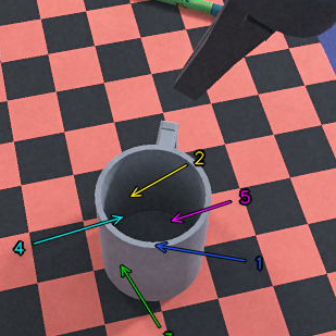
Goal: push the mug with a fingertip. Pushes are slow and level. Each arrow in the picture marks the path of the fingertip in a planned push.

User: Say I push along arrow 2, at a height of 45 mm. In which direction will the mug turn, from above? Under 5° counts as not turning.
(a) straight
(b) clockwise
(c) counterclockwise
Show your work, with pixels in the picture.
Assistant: The push goes from [186, 165] to [131, 196].
In the picture, it goes mostly left.
The center of mass is at [154, 221].
The push's line passes above the center of mass.
Pushing left, above the center of mass, turns it counterclockwise.
Answer: c
